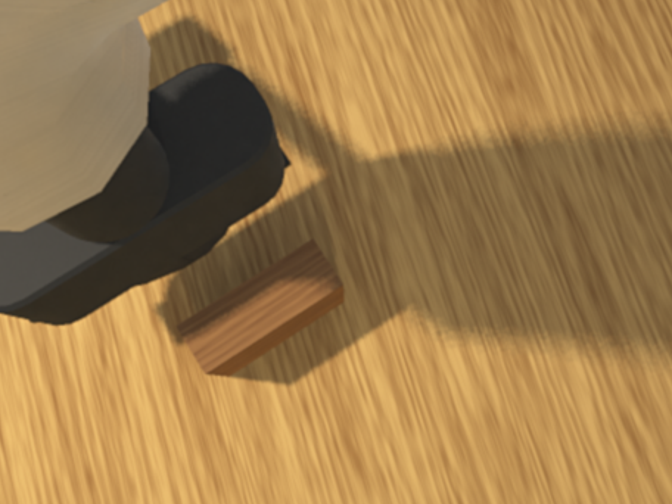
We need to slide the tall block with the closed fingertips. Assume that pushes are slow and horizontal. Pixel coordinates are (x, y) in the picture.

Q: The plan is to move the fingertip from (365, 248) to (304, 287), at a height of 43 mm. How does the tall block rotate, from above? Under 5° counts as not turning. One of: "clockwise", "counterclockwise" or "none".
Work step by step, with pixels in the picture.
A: In the picture, it goes mostly left.
The center of mass is at (267, 312). Projected to the push's height, it's at (264, 309).
The push's line passes through the center of mass.
Pushing left, through the center of mass, slides it with almost no turn.
Answer: none
